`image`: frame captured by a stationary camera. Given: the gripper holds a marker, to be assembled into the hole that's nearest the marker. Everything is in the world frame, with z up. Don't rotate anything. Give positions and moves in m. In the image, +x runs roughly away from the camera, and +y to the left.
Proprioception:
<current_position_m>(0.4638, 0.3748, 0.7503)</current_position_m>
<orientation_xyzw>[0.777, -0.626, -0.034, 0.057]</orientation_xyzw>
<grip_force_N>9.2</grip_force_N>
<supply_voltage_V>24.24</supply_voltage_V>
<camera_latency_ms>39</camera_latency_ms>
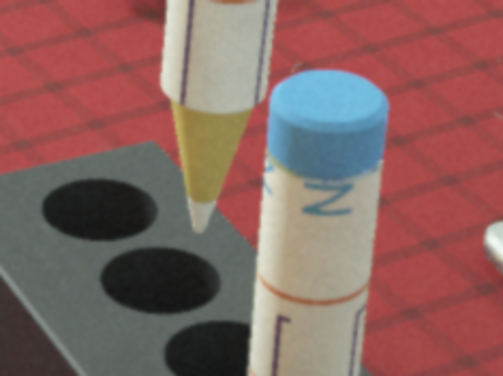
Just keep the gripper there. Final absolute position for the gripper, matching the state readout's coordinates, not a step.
(0.4638, 0.3748, 0.7503)

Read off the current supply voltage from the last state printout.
24.24 V
